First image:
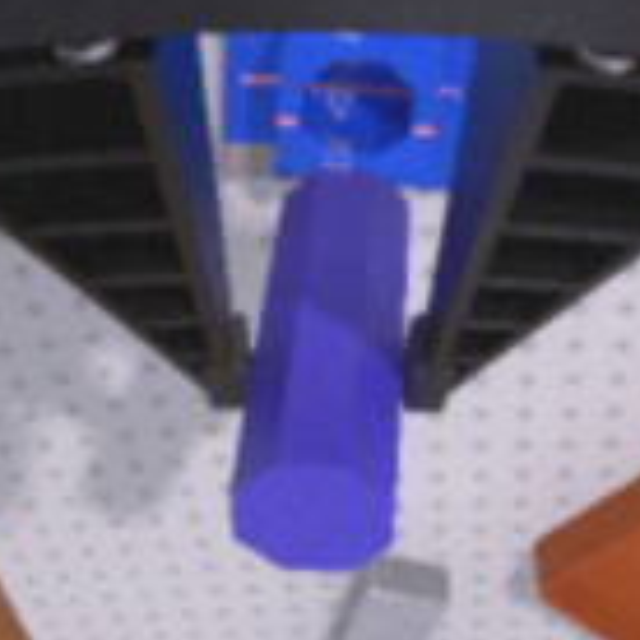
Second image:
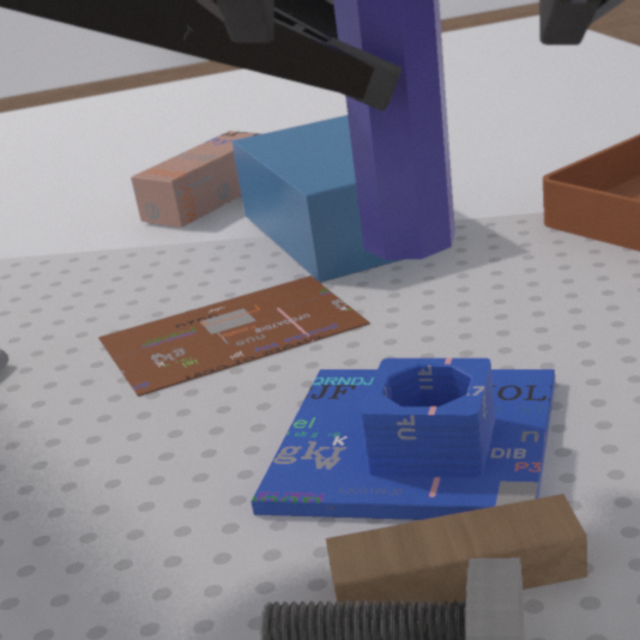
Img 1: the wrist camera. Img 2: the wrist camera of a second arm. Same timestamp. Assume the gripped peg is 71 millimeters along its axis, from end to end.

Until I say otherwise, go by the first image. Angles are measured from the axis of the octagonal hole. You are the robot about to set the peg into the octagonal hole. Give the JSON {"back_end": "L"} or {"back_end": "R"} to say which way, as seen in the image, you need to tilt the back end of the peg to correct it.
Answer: {"back_end": "R"}

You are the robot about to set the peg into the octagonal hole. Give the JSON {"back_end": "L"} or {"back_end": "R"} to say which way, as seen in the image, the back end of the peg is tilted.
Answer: {"back_end": "L"}
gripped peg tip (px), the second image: (409, 240)
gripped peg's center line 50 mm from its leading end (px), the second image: (390, 35)
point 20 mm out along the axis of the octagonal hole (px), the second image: (420, 318)
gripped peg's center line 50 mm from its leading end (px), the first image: (323, 414)
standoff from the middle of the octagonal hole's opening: 43 mm
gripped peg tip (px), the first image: (346, 220)
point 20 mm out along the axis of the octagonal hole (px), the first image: (357, 158)
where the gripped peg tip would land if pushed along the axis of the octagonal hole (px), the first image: (348, 109)
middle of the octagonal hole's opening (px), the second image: (427, 384)
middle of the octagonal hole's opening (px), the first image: (357, 110)
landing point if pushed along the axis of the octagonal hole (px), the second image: (425, 388)

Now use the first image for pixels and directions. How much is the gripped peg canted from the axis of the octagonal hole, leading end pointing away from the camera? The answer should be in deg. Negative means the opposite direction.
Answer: -1

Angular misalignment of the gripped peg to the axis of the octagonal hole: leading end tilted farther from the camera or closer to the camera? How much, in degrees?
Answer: closer, 1 deg

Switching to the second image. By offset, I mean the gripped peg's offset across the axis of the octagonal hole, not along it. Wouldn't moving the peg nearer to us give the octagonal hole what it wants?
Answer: No

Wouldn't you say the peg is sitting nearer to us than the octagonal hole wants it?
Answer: Yes

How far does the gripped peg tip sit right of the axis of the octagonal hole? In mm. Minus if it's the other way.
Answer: -1

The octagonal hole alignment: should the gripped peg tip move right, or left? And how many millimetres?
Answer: right, 1 mm
